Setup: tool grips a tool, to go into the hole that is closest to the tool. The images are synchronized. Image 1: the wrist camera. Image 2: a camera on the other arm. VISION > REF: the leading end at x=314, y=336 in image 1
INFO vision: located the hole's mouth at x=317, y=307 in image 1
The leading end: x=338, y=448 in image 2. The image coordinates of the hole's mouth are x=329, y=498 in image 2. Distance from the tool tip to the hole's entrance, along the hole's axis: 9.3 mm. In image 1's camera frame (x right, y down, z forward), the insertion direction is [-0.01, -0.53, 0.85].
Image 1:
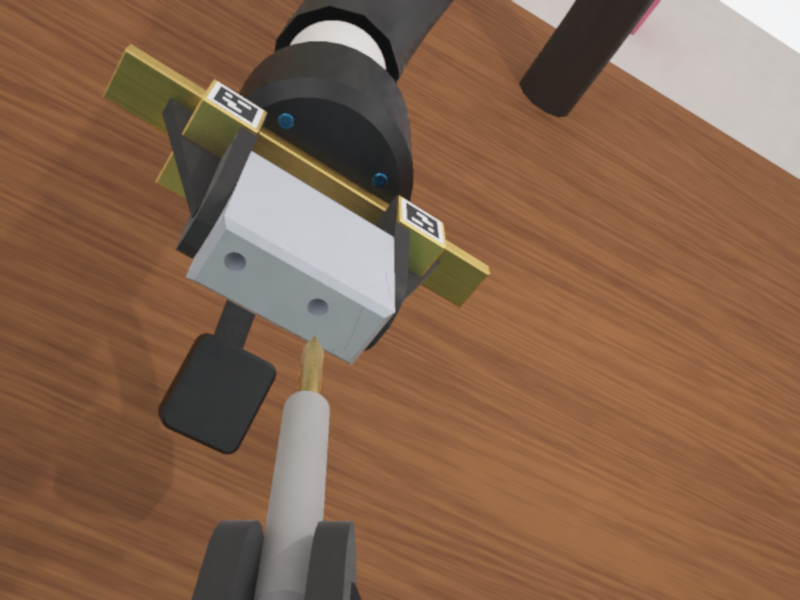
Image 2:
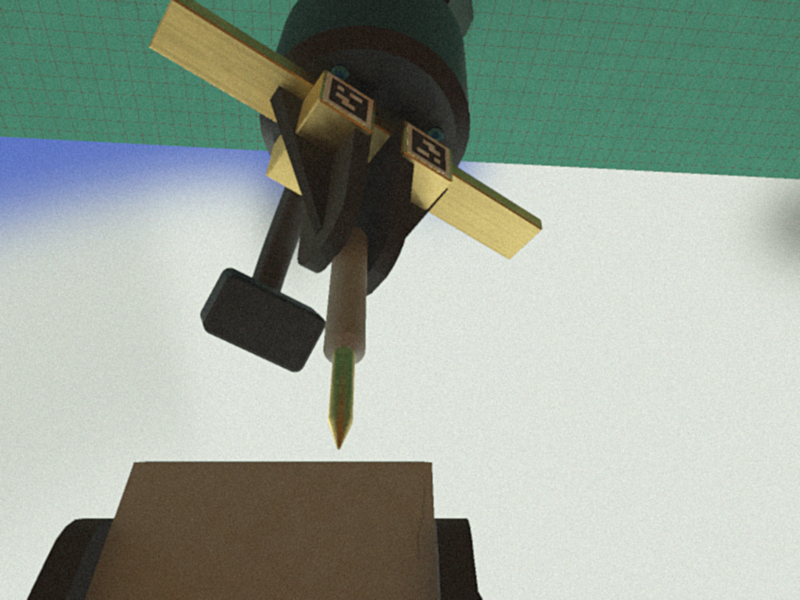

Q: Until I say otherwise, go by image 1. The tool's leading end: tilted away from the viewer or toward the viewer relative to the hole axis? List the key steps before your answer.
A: Leading end at x=314, y=336
50 mm back along its center line: x=299, y=481
If it were straight, that would be at x=290, y=504
The difference has a component of 22.2 px toward the viewer
At about 4.17 px/mm, that's 22.2 / 4.17 = 5.3 mm
Its tail end leans asin(5.3 / 50) = 6° that way, so its leading end points away from the viewer
Answer: Away
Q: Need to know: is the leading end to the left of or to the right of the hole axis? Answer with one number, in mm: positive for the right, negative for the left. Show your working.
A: Leading end at x=314, y=336, hole at x=317, y=307
Gap along the axis ≈ 9.3 mm
Pushed straight in, it lands at x=317, y=313
Its miss has a component of 0.9 px to the right
Scale that way ≈ 4.24 px/mm
Offset = 0.9 / 4.24 = 0.2 mm
Answer: 0.2
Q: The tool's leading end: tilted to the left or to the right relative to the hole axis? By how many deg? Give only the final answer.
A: Left, 1°
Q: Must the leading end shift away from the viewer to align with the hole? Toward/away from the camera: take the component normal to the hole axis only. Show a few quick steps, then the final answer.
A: Image 1: leading end at x=314, y=336, hole at x=317, y=307
Image 2: leading end at x=338, y=448, hole at x=329, y=498
Let g be the gap along the axis, d the offset away from image 1's camera, and s the offset to the right in image 1
s ≈ 0.2 mm
In image 1 it looks 6.6 mm out along the axis: 0.55 g + 0.84 d = 6.6
In image 2 it looks 8.4 mm out along the axis: 0.8 g + 0.57 d - 0.19 s = 8.4
Solving: g = 9.3 mm, d = 1.8 mm
Answer: No
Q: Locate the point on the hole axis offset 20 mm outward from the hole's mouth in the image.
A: x=310, y=358
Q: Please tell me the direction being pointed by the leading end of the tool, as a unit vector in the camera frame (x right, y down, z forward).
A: [-0.05, -0.44, 0.89]
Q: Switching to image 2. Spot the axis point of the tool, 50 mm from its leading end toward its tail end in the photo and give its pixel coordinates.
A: x=347, y=296
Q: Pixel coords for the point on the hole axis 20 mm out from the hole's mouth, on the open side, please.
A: x=337, y=409
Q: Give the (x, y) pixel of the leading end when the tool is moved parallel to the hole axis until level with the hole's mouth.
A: x=335, y=492
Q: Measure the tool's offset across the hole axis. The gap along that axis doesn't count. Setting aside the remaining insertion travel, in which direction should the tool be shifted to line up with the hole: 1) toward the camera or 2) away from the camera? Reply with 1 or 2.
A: 2
